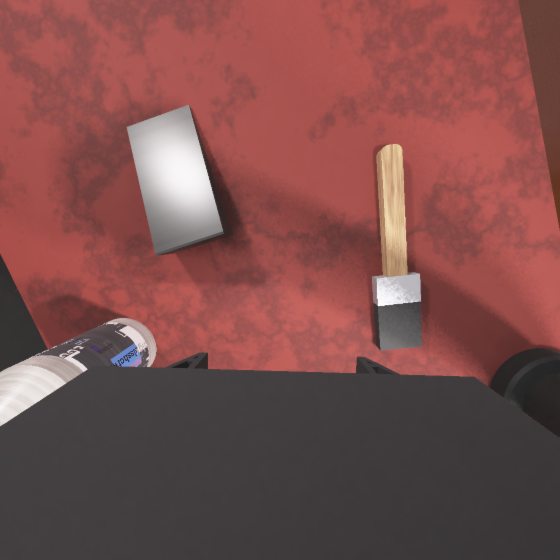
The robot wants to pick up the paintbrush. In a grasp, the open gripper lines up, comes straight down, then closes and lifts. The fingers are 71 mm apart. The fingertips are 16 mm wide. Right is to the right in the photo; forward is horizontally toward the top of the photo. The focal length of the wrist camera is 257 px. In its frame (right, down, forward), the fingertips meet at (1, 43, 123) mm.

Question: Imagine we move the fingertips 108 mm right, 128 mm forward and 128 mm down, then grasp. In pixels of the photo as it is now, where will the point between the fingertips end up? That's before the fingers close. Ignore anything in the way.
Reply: (404, 165)

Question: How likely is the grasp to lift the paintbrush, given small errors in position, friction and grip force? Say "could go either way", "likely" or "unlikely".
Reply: likely

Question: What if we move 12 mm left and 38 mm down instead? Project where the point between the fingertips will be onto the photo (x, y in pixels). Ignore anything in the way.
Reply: (263, 339)

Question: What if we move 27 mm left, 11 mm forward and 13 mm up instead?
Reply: (218, 360)

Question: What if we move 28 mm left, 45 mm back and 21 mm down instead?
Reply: (234, 423)

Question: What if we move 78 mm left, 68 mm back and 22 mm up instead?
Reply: (104, 537)
